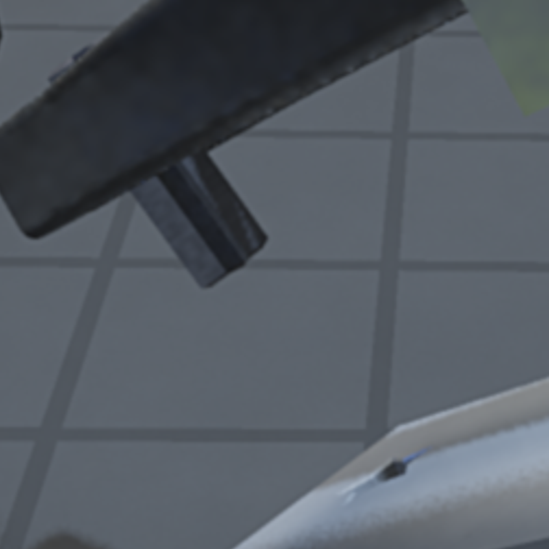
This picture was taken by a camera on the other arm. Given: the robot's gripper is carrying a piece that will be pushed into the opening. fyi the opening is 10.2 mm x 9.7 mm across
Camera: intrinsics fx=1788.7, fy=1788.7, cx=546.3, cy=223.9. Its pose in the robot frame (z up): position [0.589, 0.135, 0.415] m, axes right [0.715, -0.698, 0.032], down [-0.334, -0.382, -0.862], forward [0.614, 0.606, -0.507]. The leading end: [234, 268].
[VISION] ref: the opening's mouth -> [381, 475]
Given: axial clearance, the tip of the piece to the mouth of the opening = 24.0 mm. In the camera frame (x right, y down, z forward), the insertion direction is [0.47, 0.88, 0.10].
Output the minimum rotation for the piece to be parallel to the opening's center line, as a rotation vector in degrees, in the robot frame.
[-1, 6, -5]
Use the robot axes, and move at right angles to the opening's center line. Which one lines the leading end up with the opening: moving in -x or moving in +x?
+x
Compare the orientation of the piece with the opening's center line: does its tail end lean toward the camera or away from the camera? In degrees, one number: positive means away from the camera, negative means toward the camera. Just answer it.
-5
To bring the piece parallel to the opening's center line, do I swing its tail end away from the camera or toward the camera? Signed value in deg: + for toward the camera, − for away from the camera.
-5
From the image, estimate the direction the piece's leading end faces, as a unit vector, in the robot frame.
[0.25, -0.57, -0.79]
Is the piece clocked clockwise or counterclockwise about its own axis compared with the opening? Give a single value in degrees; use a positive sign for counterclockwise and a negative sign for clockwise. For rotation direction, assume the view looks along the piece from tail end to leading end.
-2
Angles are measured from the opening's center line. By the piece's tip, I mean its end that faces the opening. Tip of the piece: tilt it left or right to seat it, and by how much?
Left by 7°
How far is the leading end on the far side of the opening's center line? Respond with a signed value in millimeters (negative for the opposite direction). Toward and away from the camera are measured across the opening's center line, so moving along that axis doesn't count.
3
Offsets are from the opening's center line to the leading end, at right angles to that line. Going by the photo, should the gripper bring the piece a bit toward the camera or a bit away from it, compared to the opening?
A bit toward the camera, 3 mm.
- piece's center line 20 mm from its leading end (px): [109, 96]
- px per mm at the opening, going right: 10.6
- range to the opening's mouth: 17.4 cm
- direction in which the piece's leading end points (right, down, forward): [0.55, 0.81, 0.21]
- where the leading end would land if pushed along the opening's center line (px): [354, 483]
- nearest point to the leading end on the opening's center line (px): [259, 255]
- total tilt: 8°
